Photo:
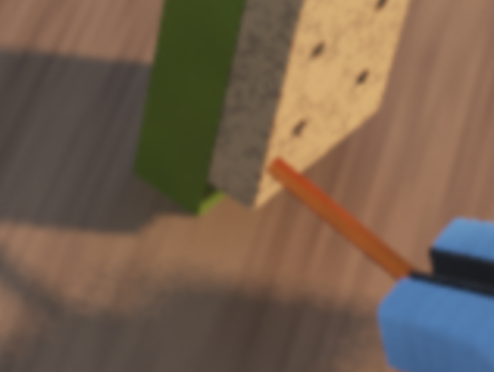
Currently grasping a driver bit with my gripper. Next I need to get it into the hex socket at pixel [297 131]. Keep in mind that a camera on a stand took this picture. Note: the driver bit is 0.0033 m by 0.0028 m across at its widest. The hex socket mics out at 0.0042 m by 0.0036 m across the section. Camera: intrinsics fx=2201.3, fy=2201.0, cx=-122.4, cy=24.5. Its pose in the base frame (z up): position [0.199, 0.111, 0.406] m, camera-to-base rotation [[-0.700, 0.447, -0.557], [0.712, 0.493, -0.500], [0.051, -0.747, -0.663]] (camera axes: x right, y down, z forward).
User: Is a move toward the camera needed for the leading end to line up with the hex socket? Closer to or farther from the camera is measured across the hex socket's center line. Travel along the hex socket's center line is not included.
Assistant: no
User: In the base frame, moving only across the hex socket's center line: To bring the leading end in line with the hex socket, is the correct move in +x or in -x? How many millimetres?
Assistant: -x, 9.2 mm
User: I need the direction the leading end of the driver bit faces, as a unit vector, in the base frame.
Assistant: [-0.11, -0.99, 0.03]
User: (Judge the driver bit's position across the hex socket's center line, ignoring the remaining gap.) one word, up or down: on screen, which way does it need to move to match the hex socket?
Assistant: up
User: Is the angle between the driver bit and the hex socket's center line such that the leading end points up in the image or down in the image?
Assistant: up
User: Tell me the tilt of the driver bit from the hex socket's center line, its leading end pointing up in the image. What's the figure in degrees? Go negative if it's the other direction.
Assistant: 5.9
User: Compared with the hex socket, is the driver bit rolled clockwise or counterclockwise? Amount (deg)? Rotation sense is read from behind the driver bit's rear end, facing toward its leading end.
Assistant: Hard to tell from this view: somewhere between 42.0° clockwise and 23.0° counterclockwise. A closer look or another angle would help.
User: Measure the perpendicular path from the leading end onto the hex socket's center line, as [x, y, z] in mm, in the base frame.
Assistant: [-9.2, 0.0, -0.9]
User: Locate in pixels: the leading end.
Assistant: [272, 164]
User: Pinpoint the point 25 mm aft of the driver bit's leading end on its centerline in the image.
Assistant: [402, 271]
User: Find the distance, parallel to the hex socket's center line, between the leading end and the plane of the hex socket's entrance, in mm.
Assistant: 2.2 mm
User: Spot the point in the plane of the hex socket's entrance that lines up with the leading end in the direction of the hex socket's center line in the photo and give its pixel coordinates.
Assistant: [260, 156]
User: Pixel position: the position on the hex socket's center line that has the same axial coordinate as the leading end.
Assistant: [309, 138]
